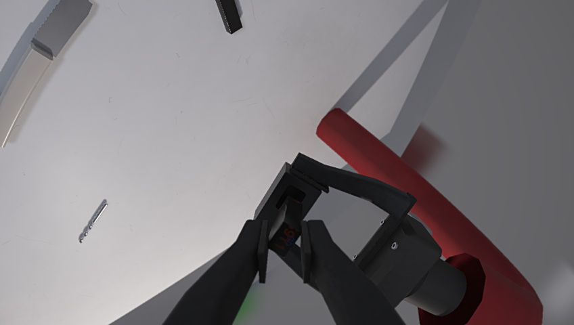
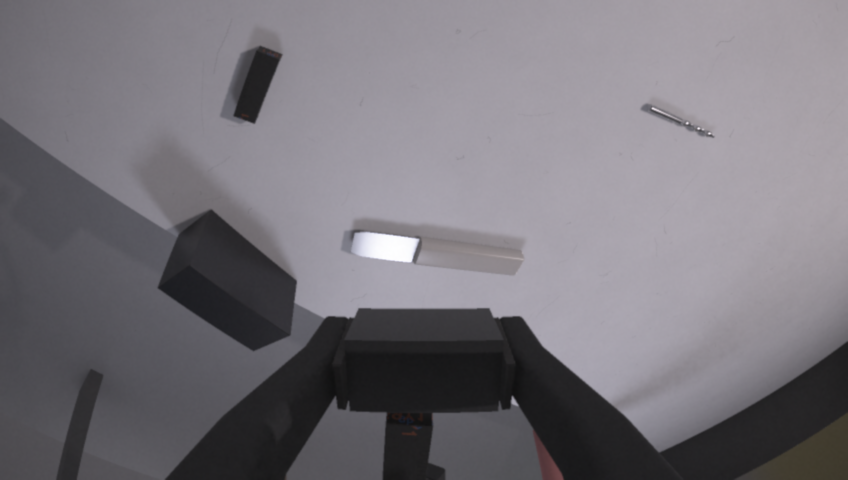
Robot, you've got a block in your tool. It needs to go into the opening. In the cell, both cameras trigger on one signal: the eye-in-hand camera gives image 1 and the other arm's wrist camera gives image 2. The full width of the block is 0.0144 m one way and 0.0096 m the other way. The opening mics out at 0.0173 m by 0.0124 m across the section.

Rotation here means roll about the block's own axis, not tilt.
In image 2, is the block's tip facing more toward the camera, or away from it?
toward

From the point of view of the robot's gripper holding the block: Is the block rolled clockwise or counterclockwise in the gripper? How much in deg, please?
32° clockwise

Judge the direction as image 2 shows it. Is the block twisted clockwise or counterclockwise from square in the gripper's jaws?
counterclockwise

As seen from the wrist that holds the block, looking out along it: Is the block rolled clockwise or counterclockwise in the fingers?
clockwise

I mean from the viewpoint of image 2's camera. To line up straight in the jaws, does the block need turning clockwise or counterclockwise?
clockwise
